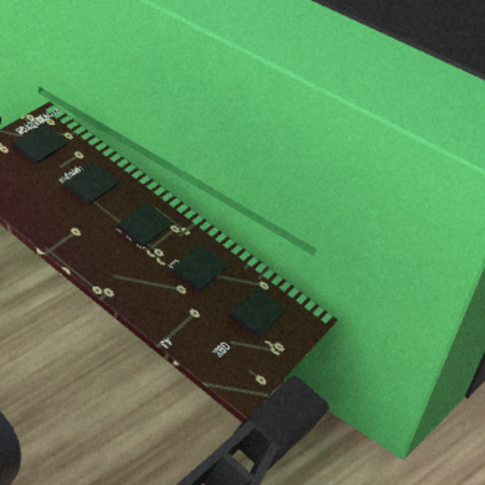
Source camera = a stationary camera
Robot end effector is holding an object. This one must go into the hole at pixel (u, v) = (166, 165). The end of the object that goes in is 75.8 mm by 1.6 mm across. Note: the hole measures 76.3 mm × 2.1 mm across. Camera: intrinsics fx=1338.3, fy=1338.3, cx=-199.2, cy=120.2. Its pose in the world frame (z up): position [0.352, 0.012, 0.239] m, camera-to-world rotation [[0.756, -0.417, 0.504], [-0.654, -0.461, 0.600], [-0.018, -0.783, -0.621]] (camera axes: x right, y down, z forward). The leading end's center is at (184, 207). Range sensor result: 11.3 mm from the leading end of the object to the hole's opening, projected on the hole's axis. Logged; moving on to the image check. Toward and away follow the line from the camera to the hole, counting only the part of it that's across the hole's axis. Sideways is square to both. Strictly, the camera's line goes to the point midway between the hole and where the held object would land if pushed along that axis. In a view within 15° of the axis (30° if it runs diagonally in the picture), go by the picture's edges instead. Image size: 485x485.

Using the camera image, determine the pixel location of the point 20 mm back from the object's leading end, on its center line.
(140, 241)
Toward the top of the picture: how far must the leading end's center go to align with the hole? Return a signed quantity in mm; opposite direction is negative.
9.7
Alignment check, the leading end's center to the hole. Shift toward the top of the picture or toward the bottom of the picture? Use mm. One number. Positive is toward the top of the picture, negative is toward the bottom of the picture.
9.7
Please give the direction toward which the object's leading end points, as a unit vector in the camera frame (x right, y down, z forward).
[0.65, -0.31, 0.69]
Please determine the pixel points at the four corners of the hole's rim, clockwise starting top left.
(42, 88), (311, 246), (309, 253), (41, 95)
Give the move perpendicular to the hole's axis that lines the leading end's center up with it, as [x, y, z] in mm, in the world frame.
[0.0, 12.9, -2.7]
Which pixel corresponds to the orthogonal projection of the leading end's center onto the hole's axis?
(135, 187)
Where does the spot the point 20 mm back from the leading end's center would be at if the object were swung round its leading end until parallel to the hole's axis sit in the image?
(126, 250)
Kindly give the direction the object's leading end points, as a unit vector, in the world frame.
[0.97, 0.13, -0.20]
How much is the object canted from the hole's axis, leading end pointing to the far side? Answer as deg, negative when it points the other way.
13.9
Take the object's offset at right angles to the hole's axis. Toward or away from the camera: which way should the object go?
Away from the camera
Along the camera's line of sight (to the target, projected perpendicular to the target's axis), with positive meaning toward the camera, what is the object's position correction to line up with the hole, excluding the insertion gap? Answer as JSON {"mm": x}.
{"mm": -8.9}
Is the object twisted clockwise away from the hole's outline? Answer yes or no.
Yes
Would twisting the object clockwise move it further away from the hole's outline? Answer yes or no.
Yes
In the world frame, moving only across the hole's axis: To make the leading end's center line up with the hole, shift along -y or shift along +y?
+y
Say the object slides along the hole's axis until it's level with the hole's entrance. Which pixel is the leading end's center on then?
(216, 183)
